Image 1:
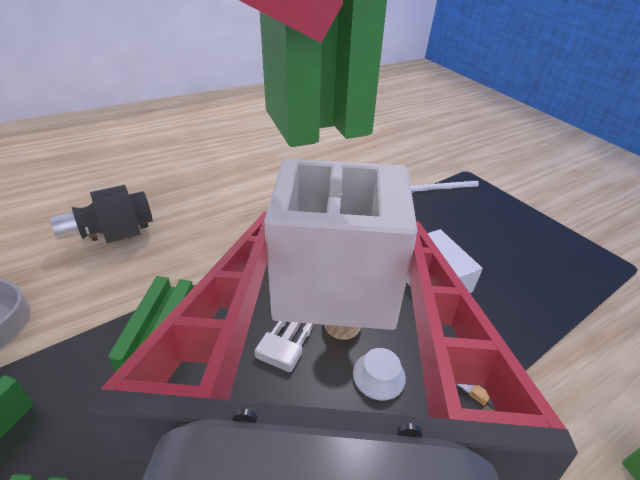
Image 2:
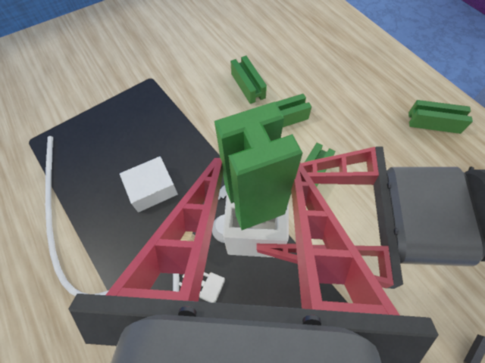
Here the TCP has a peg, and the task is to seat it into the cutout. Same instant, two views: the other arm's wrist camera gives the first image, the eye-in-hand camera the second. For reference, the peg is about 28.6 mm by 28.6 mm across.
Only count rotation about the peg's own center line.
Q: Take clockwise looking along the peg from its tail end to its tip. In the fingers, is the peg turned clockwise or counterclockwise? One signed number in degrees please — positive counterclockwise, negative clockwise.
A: 25
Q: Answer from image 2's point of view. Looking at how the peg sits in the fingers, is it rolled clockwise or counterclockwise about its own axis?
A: Counterclockwise
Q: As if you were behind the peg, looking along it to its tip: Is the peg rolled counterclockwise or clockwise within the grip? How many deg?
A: 25 degrees counterclockwise
